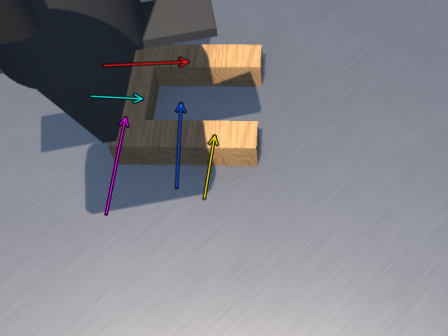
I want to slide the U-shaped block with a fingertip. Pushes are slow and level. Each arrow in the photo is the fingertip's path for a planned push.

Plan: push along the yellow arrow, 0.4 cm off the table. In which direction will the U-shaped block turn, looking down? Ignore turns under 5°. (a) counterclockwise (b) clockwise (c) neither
a
